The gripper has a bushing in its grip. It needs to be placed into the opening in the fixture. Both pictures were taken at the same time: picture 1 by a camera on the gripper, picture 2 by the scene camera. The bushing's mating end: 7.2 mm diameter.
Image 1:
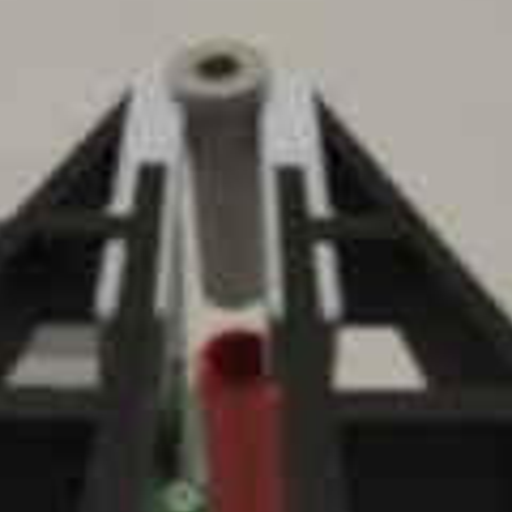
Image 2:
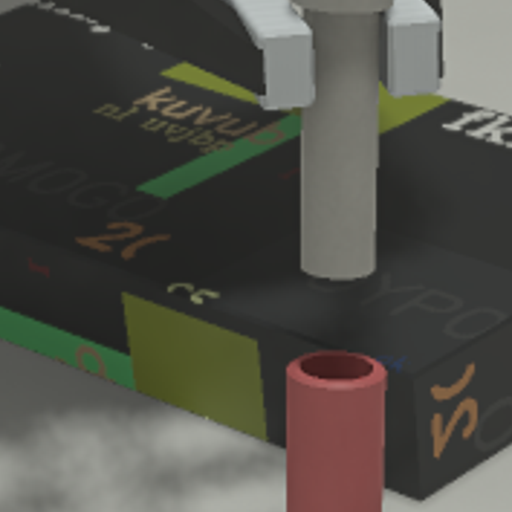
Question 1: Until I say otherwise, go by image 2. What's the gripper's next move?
It's lined up and straight, so push it straight in.
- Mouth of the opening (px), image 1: [238, 355]
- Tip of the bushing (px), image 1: [234, 286]
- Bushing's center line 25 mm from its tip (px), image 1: [219, 88]
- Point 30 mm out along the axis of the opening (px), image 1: [222, 132]
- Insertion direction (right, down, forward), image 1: [0.05, 0.87, 0.49]
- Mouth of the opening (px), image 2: [336, 367]
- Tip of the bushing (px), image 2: [337, 267]
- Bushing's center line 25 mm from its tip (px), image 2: [341, 4]
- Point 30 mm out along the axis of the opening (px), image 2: [341, 62]
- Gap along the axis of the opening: 10 mm
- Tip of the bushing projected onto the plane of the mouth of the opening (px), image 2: [335, 367]
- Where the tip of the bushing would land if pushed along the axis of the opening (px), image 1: [239, 356]
